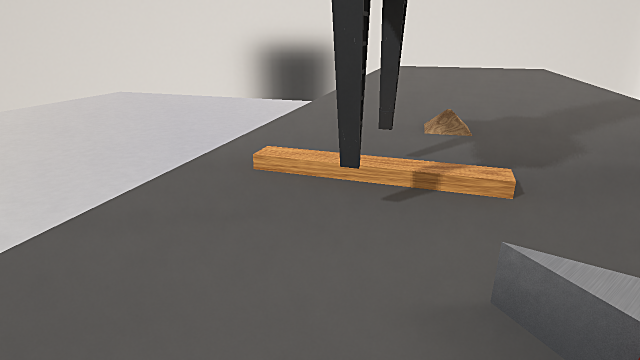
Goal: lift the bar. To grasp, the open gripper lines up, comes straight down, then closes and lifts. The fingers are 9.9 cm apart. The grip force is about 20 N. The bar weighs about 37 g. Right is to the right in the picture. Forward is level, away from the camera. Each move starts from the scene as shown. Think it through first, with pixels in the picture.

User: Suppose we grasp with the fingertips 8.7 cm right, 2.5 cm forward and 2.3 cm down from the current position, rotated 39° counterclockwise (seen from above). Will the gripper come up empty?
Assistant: Open fingertips: (440, 149) and (529, 188)
Their height above the table: 0.7 cm
Way in: clear.
The fingers overlap it by 0.6 cm from their tips.
They only catch its edge, so the first finger pushes it aside.
Answer: Yes

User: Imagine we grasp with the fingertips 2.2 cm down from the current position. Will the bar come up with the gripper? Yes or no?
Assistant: Open fingertips: (349, 201) and (383, 155)
Their height above the table: 0.8 cm
Way in: clear.
The fingers overlap it by 0.4 cm from their tips.
Width at the pads: 2.6 cm
Once gripped, the pads press on it head-on.
Weight: about 37 g
Center of mass: (374, 169), 0.1 cm horizontally from the middle of where it's gripped
The pads can hold that.
Answer: Yes

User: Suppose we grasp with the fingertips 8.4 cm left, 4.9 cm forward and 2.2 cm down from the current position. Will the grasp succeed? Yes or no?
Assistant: Open fingertips: (226, 173) and (285, 141)
Their height above the table: 0.8 cm
Way in: clear.
The fingers overlap it by 0.5 cm from their tips.
Width at the pads: 2.6 cm
Once gripped, the pads press on it head-on.
Weight: about 37 g
Center of mass: (374, 169), 9.3 cm horizontally from the middle of where it's gripped
The pads can hold that.
Answer: Yes

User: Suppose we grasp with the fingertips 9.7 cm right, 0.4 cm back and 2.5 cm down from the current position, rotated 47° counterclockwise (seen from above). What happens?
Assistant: Open fingertips: (455, 161) and (579, 206)
Their height above the table: 0.5 cm
Way in: clear.
The fingers overlap it by 0.7 cm from their tips.
They meet a corner or a slope.
That's too steep for friction to hold.
Answer: It slips out as the fingers close.
